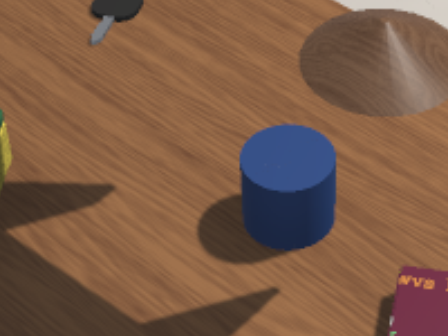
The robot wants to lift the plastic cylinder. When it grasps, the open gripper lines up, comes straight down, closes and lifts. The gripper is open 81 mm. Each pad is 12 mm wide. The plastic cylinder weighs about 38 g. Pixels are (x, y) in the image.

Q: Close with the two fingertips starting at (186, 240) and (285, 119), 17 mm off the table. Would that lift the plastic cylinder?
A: No.
